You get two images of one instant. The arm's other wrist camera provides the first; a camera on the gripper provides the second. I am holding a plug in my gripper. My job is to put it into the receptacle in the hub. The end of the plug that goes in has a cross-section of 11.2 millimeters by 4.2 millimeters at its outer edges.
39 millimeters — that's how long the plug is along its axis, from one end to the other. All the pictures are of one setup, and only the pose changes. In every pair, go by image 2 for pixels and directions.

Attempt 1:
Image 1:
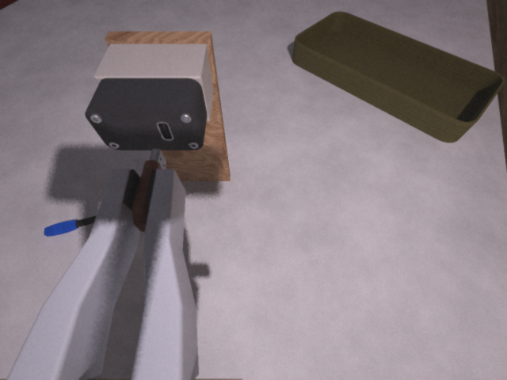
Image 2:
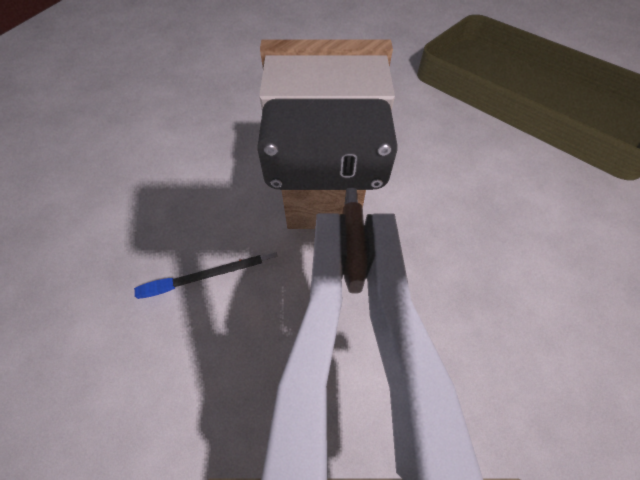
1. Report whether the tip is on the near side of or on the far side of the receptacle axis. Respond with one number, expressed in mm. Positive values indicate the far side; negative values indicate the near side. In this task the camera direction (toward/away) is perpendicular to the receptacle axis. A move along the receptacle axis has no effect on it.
0
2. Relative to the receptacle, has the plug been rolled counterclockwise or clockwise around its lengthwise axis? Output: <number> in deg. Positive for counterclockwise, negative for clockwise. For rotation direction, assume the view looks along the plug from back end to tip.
0
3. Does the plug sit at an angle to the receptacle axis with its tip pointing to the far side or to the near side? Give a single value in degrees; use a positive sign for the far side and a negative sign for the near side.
0
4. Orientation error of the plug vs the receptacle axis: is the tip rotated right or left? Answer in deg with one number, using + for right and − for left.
0
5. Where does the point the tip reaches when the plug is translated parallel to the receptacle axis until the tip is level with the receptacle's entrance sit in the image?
x=348, y=166

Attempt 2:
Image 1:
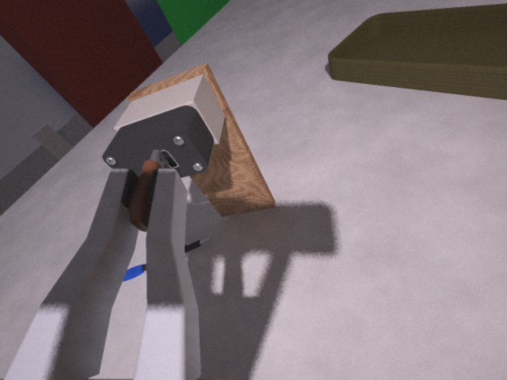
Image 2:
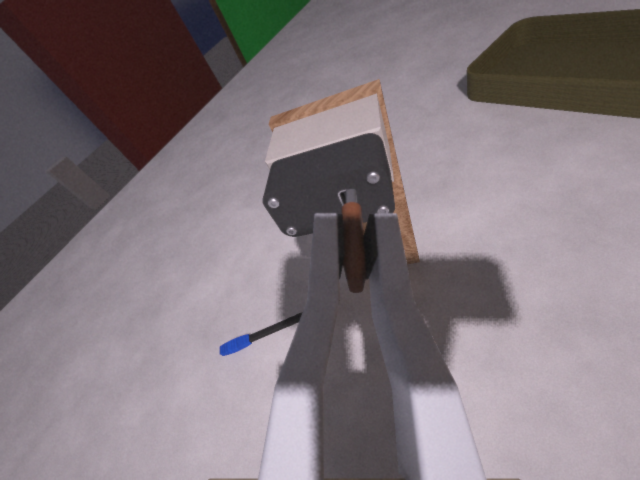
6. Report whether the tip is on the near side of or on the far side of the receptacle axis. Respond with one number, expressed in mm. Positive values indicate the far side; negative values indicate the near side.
-9
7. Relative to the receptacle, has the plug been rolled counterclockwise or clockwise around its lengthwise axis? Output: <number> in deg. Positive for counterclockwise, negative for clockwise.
-11
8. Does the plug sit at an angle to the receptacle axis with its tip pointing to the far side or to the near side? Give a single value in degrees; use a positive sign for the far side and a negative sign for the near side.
-5
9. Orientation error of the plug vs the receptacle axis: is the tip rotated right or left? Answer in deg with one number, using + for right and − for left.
-2
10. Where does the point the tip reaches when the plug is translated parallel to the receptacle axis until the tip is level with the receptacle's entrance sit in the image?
x=351, y=185
